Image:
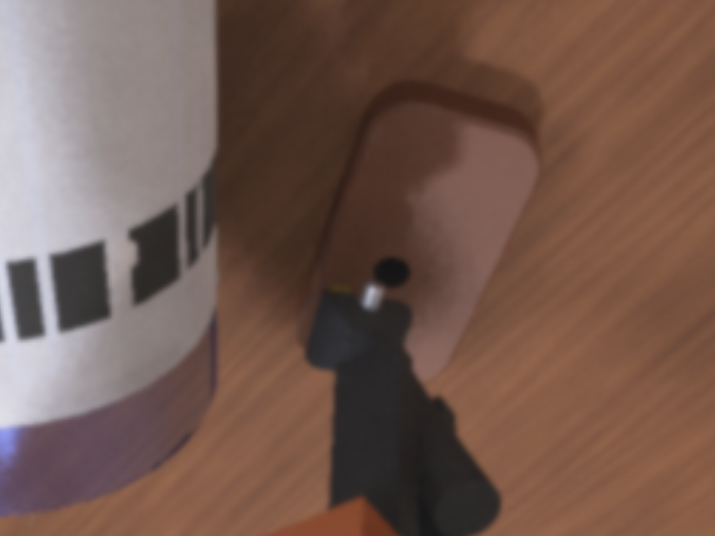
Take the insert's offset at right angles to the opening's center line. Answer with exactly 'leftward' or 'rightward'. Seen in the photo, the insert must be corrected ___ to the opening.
rightward
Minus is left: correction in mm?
9 mm
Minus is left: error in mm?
-9 mm
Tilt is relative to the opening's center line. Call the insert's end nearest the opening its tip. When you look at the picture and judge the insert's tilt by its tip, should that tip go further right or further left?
The tip should go further right.
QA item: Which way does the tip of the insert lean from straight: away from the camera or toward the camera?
The tip leans 10° away from the camera.
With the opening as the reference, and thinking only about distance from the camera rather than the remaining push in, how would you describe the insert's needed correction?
Closer to the camera
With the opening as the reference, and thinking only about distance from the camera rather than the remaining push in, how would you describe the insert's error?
Further from the camera than the target
